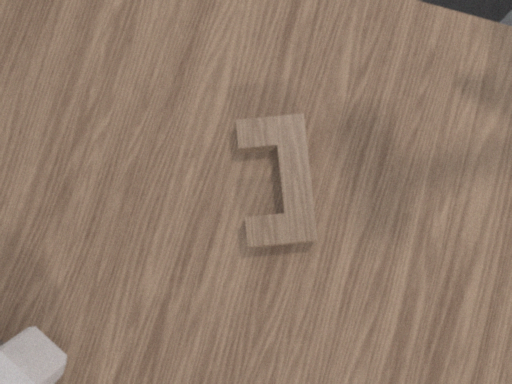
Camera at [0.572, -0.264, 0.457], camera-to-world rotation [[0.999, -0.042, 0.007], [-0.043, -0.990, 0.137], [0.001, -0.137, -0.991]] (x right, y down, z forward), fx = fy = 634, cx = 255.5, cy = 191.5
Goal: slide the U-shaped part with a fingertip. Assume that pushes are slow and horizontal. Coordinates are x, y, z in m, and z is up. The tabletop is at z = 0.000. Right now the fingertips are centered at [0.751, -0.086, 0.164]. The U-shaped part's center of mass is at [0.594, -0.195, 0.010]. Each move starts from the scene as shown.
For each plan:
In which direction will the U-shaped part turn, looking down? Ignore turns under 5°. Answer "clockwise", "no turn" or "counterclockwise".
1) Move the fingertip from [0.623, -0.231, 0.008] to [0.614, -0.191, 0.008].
no turn
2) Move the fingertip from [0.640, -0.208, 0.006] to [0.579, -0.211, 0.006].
clockwise
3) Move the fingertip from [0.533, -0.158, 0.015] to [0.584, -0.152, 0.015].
clockwise
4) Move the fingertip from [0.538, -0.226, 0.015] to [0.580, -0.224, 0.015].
counterclockwise
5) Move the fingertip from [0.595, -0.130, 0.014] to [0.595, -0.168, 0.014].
no turn
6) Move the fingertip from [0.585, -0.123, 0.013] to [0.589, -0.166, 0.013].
no turn
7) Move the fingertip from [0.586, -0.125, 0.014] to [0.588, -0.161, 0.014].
no turn
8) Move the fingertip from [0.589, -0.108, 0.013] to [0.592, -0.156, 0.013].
no turn
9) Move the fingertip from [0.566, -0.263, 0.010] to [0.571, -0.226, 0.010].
clockwise
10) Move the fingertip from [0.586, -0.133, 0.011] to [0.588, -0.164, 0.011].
no turn
